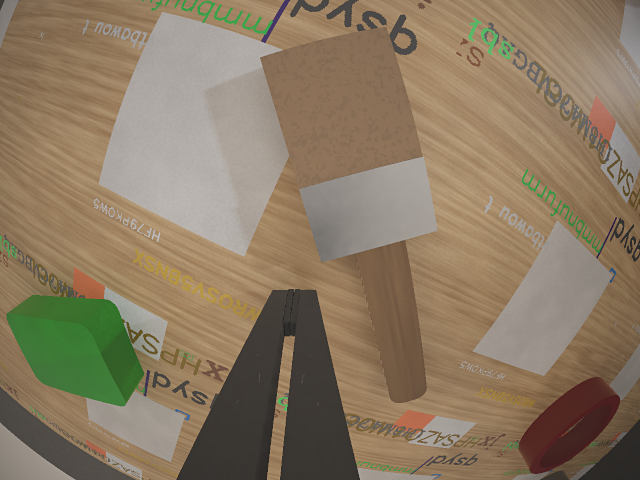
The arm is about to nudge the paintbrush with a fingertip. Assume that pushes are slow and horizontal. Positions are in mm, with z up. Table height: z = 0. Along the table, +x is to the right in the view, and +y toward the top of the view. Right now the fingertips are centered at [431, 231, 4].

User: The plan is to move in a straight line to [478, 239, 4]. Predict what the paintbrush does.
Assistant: It slides, and turns counterclockwise by about 25° (seen from above).

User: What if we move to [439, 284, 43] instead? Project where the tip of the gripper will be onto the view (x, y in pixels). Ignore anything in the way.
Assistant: [310, 161]
